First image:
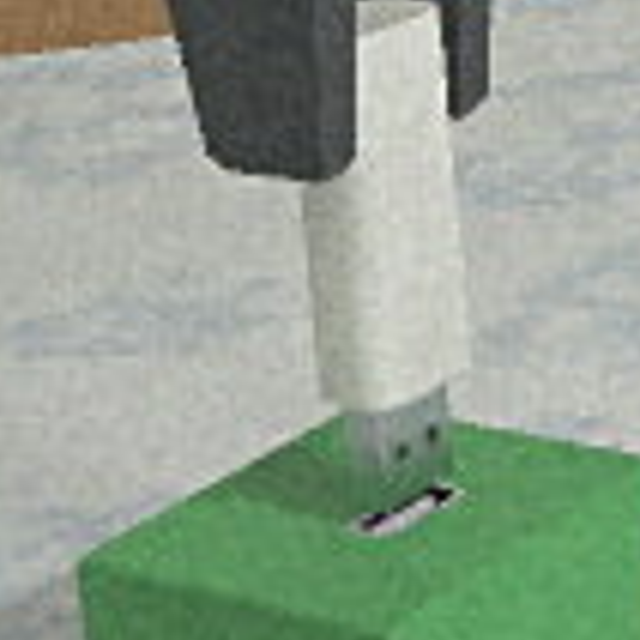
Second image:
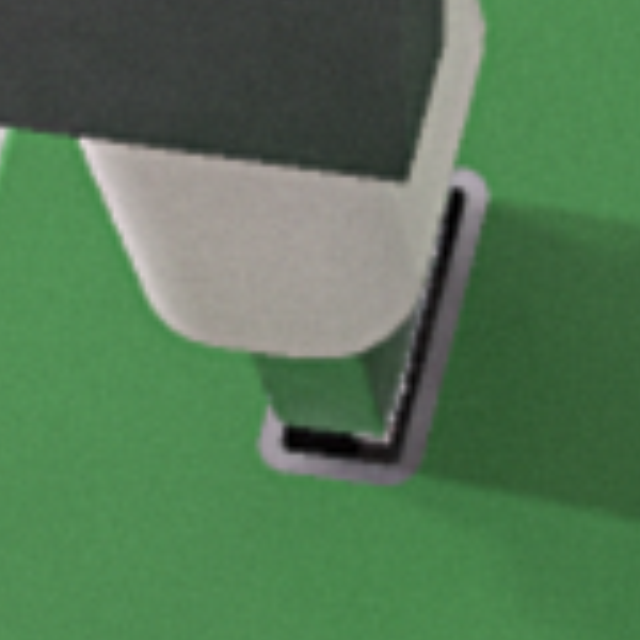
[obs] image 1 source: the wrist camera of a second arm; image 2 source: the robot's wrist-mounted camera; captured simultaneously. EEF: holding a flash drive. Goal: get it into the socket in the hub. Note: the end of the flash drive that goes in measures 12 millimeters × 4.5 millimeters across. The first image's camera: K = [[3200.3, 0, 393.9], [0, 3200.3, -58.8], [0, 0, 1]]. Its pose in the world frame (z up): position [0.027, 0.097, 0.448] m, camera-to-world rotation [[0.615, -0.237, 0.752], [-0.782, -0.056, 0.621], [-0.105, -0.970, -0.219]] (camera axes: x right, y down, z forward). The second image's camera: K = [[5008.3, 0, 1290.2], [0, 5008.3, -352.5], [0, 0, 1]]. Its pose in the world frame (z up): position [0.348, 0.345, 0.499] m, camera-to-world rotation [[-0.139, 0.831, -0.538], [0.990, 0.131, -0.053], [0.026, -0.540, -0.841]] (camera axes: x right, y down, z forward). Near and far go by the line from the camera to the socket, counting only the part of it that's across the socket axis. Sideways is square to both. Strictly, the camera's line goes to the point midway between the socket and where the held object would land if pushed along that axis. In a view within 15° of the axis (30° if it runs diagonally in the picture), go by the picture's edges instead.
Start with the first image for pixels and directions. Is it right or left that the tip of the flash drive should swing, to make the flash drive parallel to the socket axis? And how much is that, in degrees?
right, 1°
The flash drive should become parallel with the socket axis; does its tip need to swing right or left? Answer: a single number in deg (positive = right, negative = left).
1
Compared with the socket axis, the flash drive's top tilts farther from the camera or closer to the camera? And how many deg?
closer, 1°
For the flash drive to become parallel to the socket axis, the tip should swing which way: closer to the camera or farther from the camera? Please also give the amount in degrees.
closer, 1°
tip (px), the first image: [404, 489]
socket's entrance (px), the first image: [406, 509]
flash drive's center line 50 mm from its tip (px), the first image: [363, 32]
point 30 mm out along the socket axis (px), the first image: [376, 239]
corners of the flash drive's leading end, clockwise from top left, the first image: [352, 506], [422, 465], [456, 473], [386, 514]
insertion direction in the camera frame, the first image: [0.11, 0.97, 0.22]
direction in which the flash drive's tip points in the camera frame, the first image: [0.08, 0.97, 0.23]
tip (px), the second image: [368, 293]
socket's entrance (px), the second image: [375, 317]
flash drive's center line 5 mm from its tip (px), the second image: [348, 238]
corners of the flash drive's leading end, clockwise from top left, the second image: [348, 151], [458, 165], [388, 440], [275, 425]
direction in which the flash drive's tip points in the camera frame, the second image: [0.00, 0.54, 0.84]
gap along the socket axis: 2 mm
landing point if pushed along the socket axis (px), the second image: [375, 317]
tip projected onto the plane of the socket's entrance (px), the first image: [406, 509]
